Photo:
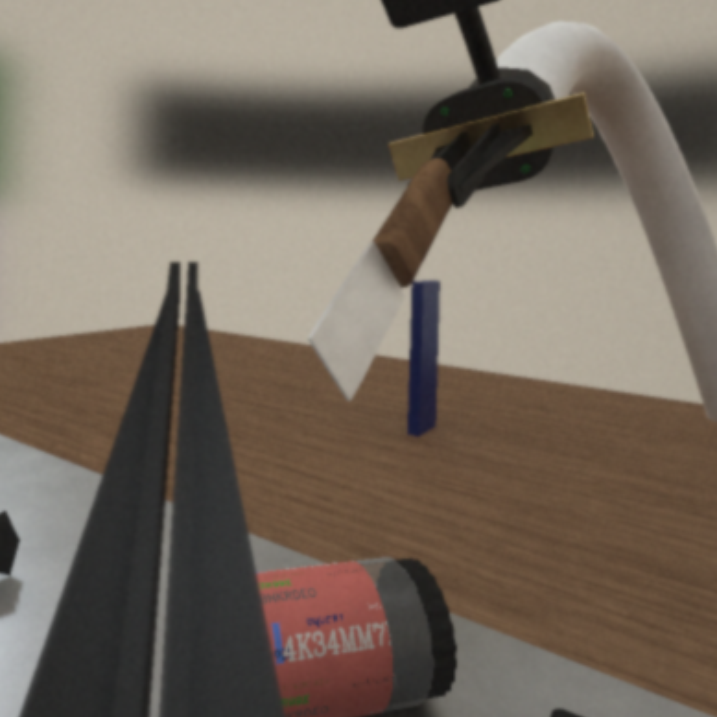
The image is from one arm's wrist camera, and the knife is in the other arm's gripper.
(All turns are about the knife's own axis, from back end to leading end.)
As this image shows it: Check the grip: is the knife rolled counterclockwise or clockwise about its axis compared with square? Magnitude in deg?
9 degrees counterclockwise

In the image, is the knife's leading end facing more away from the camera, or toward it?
toward
